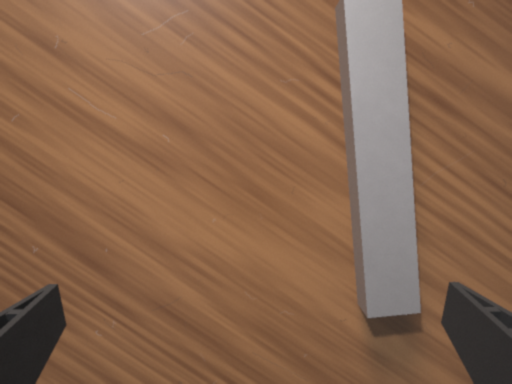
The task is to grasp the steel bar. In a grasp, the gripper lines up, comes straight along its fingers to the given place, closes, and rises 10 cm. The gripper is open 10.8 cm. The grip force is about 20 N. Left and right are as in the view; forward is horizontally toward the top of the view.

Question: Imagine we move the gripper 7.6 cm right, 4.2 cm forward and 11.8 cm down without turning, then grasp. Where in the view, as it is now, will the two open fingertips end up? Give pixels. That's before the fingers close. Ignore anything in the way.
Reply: [293, 153] and [481, 153]

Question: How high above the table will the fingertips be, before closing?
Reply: 1.6 cm

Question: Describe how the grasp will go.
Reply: It's held firmly, and lifts cleanly.
